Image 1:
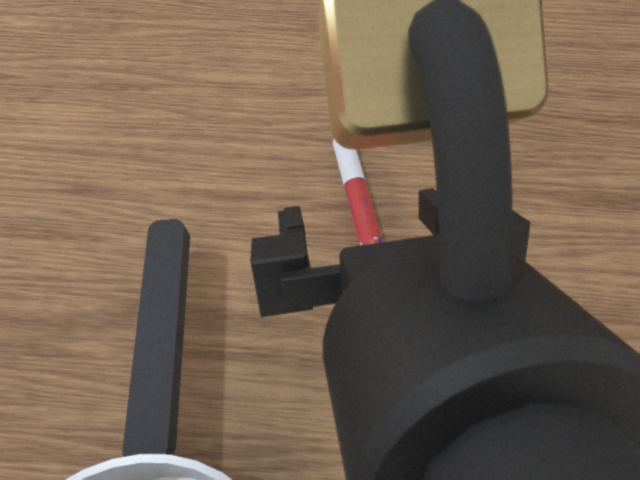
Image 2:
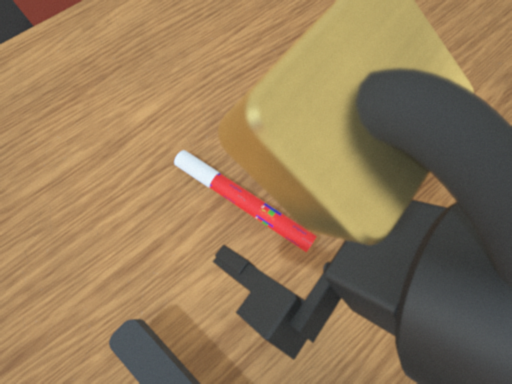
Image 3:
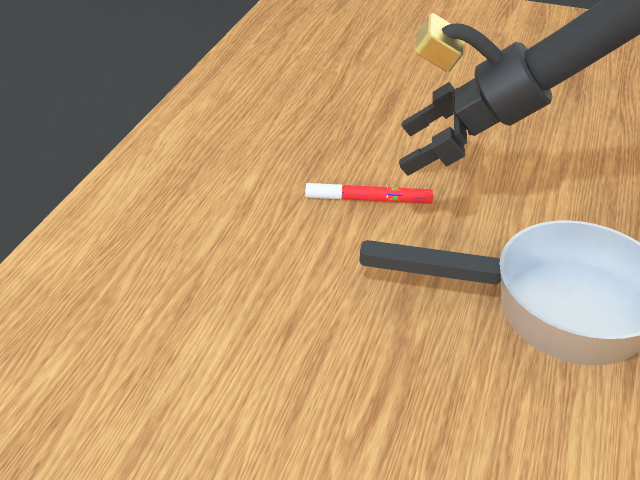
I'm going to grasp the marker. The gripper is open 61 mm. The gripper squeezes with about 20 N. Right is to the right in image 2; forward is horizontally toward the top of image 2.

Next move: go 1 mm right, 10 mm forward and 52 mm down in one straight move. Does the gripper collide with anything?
No.
